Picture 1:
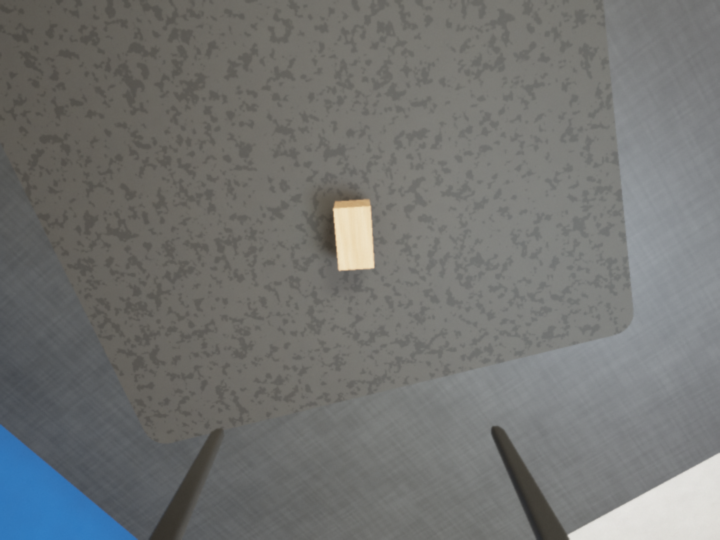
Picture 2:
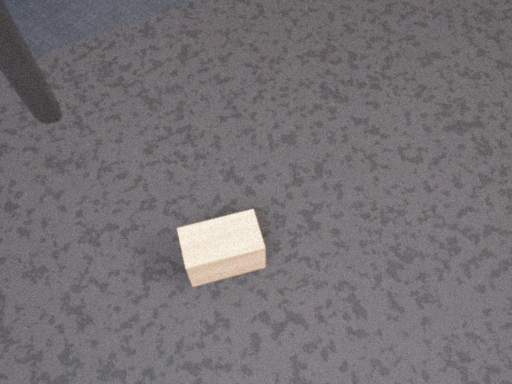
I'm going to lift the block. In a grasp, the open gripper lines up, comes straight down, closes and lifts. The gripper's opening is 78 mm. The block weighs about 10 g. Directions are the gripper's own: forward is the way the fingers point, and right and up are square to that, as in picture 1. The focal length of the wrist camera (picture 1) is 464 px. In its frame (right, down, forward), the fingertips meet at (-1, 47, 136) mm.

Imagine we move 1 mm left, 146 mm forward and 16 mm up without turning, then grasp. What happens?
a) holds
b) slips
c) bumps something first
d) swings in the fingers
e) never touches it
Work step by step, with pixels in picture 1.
Open fingertips: (286, 247) and (421, 246)
Their height above the table: 17 mm
Way in: clear.
The fingers overlap it by 6 mm from their tips.
Width at the pads: 20 mm
Once gripped, the pads press on it head-on.
Weight: about 10 g
Center of mass: (354, 234), 6 mm horizontally from the middle of where it's gripped
The pads can hold that.
Answer: a

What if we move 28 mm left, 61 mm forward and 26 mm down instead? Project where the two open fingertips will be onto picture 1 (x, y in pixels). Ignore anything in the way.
(202, 393) and (382, 392)

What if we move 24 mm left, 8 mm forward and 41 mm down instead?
(170, 520) and (403, 517)

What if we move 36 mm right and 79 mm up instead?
(342, 152) and (667, 151)

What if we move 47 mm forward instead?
(256, 355) and (457, 353)

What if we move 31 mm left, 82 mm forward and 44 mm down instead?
(214, 400) and (374, 399)

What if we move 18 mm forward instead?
(239, 396) and (475, 394)
